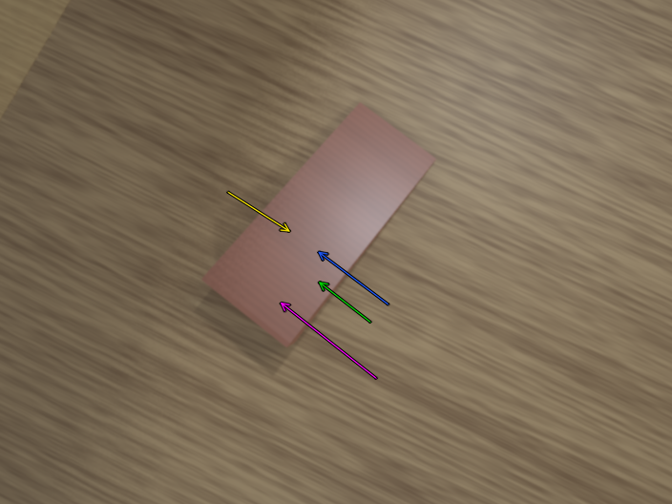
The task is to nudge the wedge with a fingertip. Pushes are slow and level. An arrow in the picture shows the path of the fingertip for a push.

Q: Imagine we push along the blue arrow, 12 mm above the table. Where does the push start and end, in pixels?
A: From (388, 304) to (319, 252)

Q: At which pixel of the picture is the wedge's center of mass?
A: (307, 241)

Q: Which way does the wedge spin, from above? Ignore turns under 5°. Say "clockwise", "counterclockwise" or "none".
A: none
